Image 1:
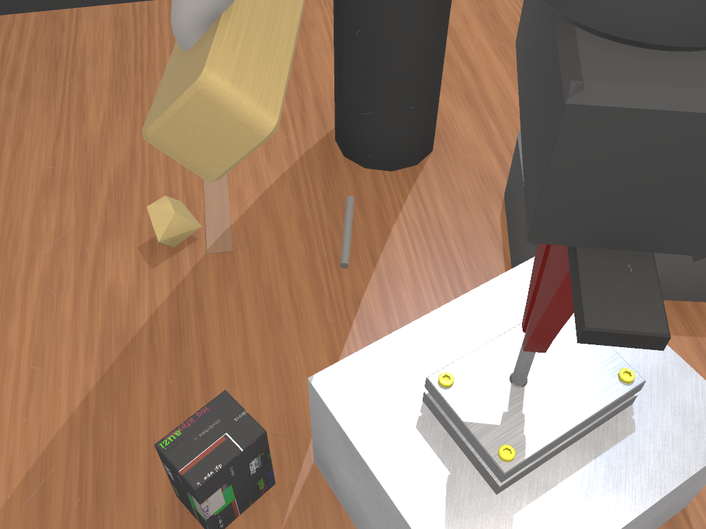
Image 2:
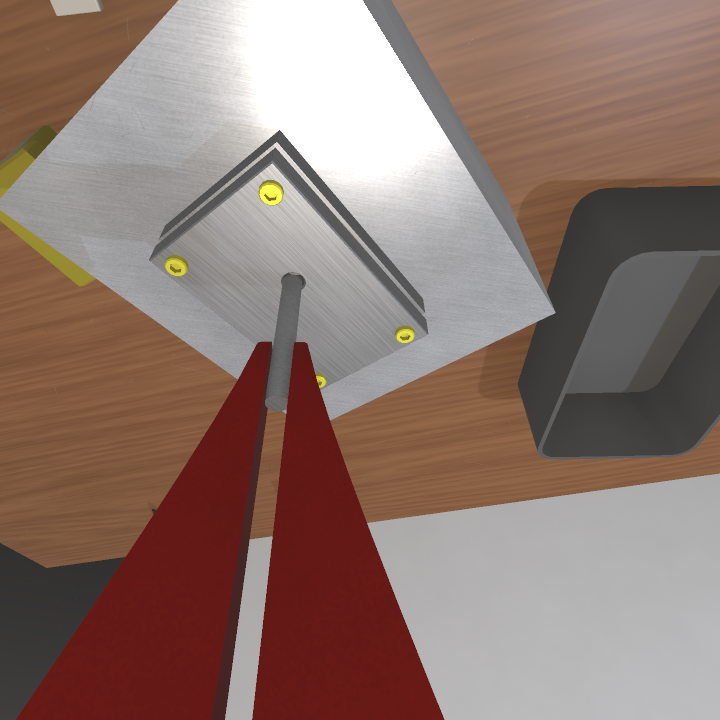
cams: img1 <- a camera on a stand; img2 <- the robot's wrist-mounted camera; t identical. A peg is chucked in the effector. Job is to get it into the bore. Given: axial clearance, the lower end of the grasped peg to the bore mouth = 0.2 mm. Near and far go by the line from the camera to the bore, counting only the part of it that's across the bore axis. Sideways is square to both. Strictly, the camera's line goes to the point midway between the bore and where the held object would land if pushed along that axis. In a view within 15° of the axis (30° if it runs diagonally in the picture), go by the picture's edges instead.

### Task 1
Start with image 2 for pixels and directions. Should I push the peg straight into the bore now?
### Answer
Yes. It's lined up and straight, so slide it straight in.
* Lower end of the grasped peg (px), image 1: [518, 379]
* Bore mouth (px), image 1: [518, 379]
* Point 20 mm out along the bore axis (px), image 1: [528, 351]
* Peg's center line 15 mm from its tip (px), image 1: [525, 358]
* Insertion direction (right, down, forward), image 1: [-0.01, 0.64, 0.77]
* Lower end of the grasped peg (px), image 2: [292, 282]
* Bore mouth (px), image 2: [293, 282]
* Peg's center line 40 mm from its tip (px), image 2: [279, 387]
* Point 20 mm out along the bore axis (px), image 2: [287, 329]
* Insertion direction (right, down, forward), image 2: [-0.01, -0.72, 0.69]
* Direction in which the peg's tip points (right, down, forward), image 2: [-0.02, -0.72, 0.70]
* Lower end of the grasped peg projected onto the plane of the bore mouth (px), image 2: [292, 282]
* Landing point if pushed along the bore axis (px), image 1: [518, 380]
